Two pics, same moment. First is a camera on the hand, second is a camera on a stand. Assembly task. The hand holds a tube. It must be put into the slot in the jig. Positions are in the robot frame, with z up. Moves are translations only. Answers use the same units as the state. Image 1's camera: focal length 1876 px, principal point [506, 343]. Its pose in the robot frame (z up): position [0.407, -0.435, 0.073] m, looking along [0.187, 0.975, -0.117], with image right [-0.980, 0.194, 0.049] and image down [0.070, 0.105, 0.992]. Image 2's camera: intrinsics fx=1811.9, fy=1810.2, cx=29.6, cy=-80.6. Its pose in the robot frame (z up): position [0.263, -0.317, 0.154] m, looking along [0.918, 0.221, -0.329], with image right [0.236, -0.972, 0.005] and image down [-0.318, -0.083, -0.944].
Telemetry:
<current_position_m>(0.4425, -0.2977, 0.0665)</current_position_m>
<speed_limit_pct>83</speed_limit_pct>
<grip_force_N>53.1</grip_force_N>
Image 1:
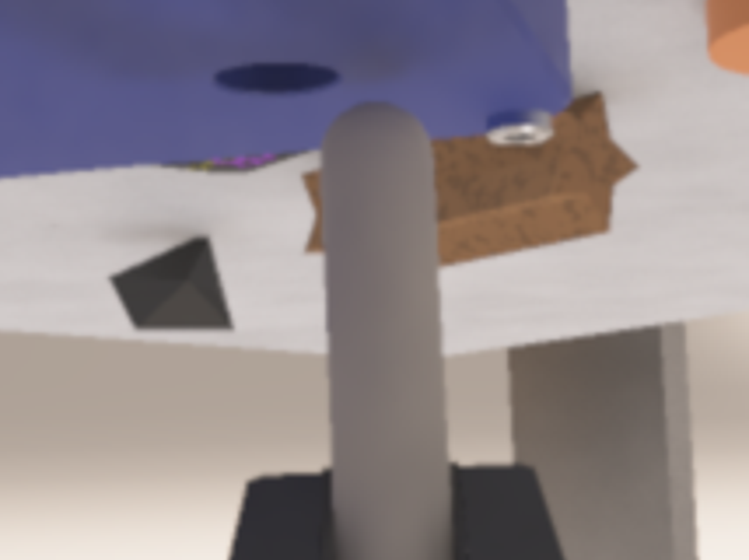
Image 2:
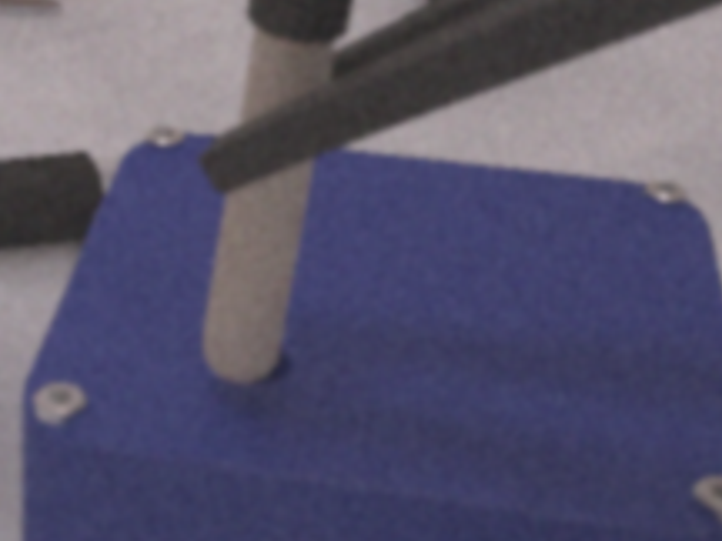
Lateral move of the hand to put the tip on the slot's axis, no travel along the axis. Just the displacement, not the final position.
(0.0074, -0.0008, 0.0000)
